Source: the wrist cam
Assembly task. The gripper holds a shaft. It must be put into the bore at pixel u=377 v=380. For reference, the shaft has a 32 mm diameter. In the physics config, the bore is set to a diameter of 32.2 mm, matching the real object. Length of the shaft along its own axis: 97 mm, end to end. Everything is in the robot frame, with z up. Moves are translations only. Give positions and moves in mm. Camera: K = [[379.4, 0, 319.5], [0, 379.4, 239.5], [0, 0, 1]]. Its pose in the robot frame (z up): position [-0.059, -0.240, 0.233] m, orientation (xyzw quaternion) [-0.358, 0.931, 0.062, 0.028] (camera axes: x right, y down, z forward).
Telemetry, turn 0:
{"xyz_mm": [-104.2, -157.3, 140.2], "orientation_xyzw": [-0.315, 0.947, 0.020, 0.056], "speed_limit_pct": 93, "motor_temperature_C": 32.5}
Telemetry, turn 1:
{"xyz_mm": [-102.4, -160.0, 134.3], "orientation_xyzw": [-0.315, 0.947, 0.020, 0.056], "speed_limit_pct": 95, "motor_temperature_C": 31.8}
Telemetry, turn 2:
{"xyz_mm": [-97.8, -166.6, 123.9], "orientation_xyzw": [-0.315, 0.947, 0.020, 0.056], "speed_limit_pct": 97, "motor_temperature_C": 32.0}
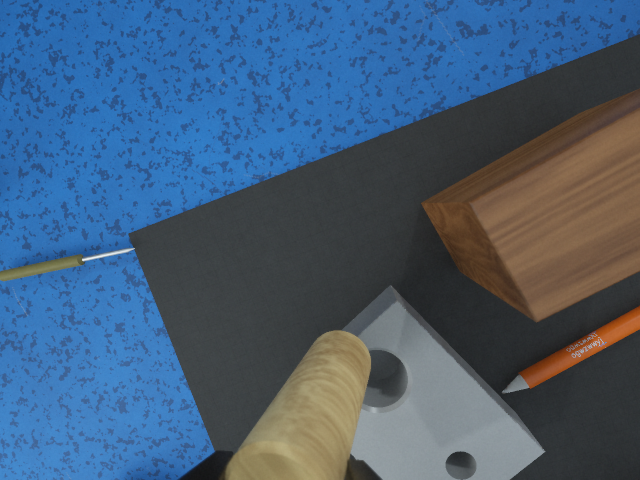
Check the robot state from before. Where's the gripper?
[-97.8, -166.6, 123.9]

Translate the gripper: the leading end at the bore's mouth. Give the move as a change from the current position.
[-23.6, -2.8, -7.0]

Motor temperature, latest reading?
32.0 C
